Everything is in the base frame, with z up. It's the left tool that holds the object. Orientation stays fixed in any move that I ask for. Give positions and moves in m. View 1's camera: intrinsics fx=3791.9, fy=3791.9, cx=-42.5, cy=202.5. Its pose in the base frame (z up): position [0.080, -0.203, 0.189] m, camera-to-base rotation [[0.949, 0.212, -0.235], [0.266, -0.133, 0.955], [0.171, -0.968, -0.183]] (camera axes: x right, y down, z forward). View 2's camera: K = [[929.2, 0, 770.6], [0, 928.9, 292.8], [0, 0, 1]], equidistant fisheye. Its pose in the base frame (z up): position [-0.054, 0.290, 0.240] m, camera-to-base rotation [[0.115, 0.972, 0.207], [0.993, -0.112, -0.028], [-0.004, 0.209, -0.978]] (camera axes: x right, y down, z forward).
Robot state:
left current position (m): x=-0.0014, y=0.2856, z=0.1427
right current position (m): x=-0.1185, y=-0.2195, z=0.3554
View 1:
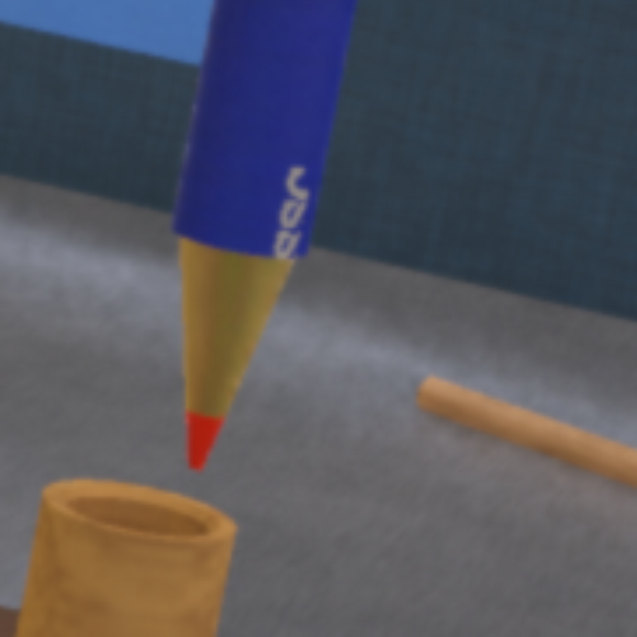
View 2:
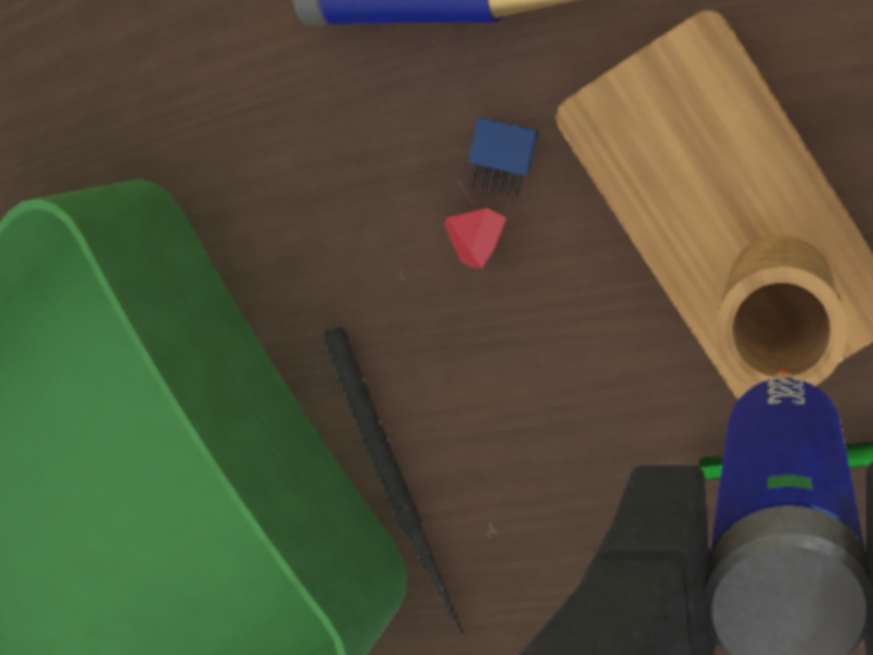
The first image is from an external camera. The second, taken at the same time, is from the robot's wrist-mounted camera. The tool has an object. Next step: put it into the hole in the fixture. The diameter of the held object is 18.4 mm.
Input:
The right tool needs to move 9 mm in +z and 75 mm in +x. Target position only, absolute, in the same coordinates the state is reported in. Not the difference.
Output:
x=-0.0435, y=-0.2195, z=0.3644

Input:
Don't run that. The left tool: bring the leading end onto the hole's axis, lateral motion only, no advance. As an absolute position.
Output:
x=-0.0079, y=0.2862, z=0.1427
